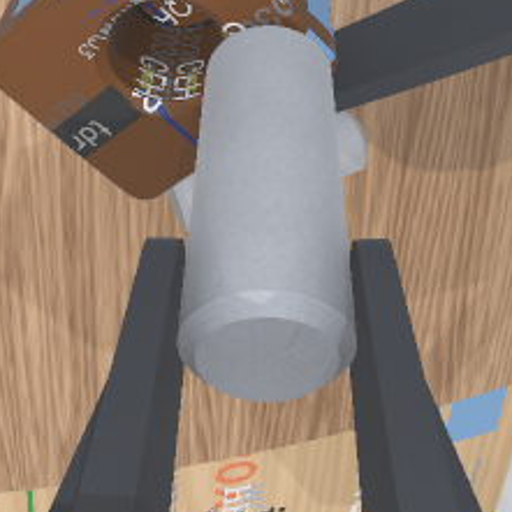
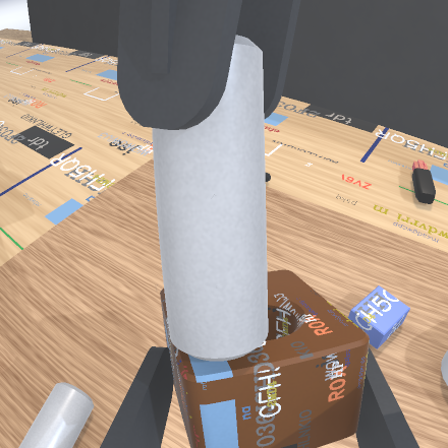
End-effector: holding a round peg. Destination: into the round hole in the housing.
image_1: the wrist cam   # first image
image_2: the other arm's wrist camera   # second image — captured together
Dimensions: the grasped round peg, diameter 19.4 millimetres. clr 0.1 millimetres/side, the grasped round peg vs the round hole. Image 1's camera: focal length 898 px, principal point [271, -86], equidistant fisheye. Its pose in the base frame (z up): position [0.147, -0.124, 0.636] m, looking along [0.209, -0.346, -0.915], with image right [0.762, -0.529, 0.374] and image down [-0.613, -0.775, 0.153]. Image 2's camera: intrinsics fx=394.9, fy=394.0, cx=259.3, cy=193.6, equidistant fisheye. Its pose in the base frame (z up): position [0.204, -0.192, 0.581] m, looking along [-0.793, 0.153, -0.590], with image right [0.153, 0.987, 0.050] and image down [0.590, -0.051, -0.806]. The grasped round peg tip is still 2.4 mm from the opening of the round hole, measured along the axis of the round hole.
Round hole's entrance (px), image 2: [255, 315]
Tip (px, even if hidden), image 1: [268, 72]
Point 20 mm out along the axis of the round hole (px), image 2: [253, 234]
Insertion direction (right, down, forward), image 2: [0.02, 0.98, 0.18]

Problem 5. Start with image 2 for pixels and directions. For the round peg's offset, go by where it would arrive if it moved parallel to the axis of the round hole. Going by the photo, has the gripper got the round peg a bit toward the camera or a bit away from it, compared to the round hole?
A bit toward the camera, 14.3 mm.

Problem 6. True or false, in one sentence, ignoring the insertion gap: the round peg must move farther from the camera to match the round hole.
True, it must move farther from the camera.

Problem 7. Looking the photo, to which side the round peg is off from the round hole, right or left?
Left

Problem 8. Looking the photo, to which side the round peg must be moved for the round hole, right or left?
Right
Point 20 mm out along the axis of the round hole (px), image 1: [151, 136]
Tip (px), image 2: [219, 339]
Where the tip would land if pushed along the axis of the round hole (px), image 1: [268, 63]
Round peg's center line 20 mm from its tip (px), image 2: [213, 245]
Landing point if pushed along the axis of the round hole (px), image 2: [220, 349]
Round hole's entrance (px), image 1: [165, 58]
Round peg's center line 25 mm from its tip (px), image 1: [268, 176]
